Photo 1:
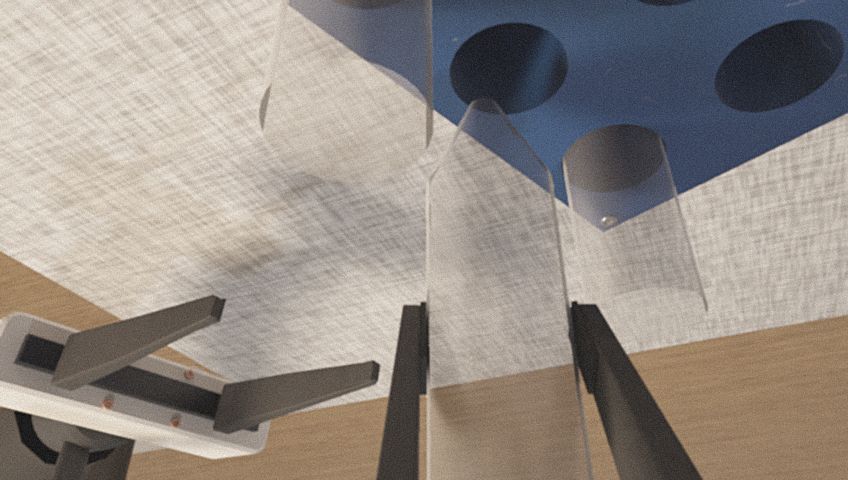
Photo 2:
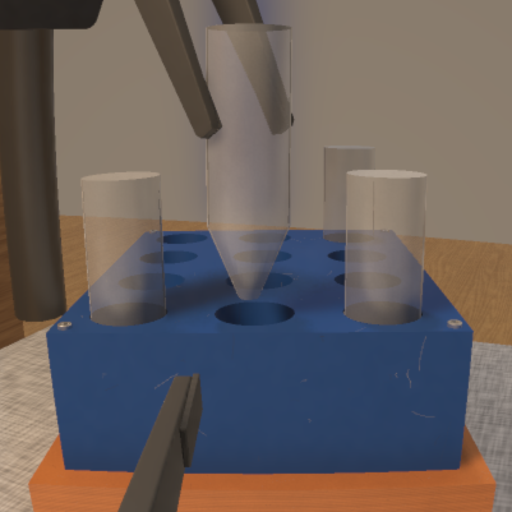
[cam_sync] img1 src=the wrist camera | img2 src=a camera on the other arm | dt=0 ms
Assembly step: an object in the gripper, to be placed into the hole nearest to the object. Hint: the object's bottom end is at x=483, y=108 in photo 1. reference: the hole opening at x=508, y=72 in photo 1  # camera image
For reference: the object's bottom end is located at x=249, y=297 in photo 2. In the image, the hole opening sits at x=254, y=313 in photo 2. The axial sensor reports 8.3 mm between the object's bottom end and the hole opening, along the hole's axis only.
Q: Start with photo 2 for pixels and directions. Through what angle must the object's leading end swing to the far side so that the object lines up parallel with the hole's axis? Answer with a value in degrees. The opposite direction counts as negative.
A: -1
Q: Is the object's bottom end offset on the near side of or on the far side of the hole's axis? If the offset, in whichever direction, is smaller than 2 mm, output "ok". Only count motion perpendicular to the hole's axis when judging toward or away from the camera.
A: Near side
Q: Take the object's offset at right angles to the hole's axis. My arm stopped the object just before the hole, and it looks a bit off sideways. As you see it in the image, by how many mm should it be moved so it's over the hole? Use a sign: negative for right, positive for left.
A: -1.9 mm
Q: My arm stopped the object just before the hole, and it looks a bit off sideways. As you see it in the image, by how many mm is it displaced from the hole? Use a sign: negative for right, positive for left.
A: +1.9 mm
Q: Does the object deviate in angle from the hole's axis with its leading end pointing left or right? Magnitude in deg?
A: 1 deg left
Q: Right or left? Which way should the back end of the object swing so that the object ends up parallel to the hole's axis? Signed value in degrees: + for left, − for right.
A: 1
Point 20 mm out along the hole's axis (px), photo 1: x=514, y=130
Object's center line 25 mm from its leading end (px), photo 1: x=488, y=187
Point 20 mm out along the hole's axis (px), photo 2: x=253, y=259
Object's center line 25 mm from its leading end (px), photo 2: x=248, y=227
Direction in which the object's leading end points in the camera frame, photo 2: [-0.01, 0.95, 0.31]
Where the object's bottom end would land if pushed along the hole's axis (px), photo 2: x=249, y=319
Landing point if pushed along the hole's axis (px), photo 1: x=481, y=85
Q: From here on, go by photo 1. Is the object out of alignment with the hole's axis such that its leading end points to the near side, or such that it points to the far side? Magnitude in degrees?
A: 1 deg to the near side
